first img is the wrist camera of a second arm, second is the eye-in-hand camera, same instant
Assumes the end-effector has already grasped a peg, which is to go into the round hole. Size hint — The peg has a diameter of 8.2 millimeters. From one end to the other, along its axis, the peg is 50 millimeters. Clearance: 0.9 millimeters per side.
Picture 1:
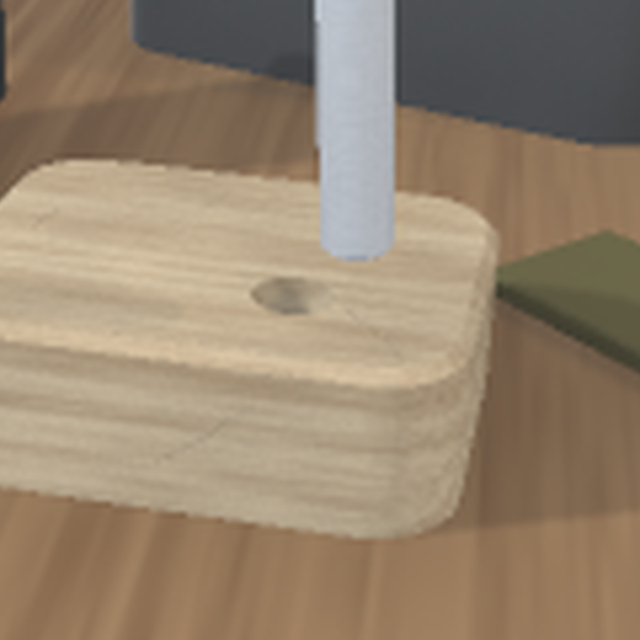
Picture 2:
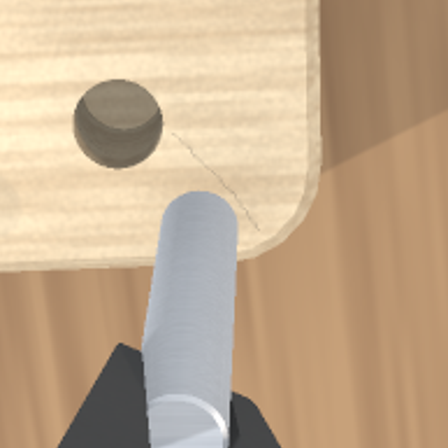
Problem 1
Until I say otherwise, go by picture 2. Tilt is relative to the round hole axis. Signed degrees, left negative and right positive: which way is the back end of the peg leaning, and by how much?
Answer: -2.6°
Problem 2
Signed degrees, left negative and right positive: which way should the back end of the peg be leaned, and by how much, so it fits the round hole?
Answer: +2.6°
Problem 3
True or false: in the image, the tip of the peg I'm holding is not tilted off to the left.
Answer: True
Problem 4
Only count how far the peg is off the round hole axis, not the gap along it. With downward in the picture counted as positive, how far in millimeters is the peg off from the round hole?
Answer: +8.3 mm
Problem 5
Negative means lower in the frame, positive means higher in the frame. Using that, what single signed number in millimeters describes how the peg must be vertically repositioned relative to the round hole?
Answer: +8.3 mm
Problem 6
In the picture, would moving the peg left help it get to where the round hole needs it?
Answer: Yes
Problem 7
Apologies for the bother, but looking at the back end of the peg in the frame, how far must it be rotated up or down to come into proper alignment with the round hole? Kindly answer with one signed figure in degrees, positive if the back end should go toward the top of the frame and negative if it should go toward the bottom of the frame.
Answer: +4.8°
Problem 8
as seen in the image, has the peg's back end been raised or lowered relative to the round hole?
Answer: it's been lowered.
